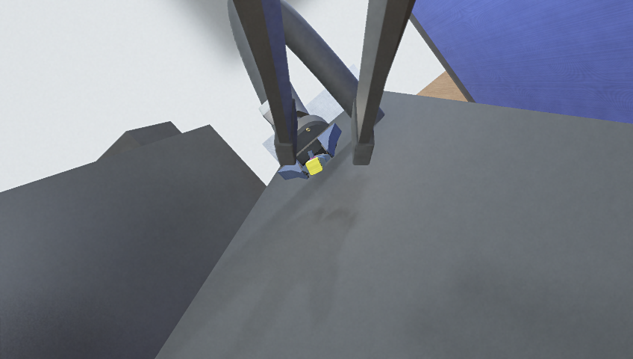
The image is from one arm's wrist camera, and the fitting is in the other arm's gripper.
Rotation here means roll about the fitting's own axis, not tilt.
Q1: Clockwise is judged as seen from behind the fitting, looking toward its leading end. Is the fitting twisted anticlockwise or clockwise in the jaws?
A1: anticlockwise
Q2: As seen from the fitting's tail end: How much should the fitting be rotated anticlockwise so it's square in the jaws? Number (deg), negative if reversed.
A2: -15
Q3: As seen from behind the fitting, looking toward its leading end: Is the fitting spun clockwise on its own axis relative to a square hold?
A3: no
